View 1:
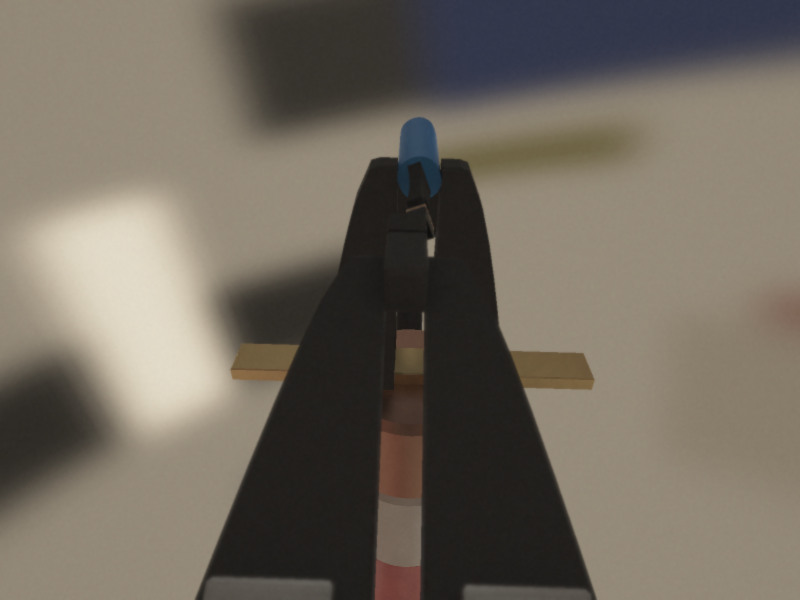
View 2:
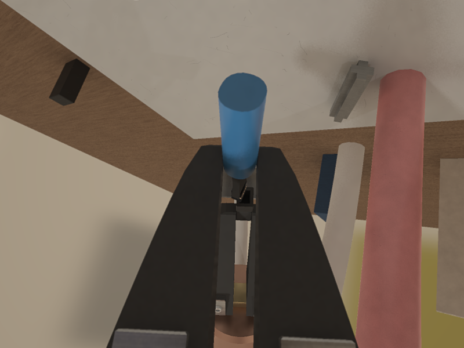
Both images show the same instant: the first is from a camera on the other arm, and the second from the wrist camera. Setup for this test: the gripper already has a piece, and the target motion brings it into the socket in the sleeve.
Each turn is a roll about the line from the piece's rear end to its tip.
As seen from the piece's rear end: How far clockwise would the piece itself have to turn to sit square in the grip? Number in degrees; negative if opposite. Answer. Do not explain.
-21

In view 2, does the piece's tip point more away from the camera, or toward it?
away

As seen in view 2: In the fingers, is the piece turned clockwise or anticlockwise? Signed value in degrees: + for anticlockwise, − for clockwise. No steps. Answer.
-21

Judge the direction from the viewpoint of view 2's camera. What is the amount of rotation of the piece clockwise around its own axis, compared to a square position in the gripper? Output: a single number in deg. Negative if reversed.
+21

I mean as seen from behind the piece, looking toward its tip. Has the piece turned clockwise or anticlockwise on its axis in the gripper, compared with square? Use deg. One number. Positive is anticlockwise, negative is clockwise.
-21
